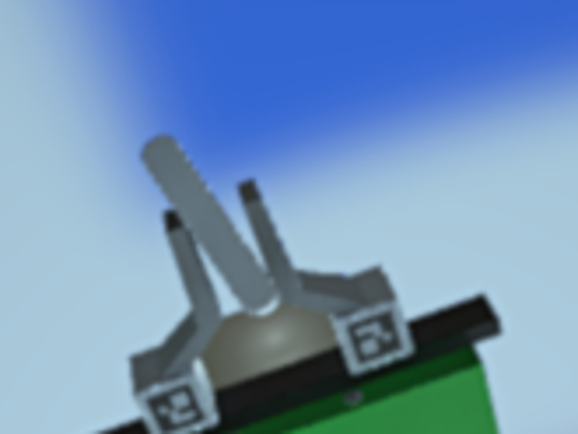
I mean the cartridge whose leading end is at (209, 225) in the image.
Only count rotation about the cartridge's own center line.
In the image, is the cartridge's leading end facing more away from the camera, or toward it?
Toward
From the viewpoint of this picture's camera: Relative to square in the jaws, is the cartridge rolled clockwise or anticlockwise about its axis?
Anticlockwise
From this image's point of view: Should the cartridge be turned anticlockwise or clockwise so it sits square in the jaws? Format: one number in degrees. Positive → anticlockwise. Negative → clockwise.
-15
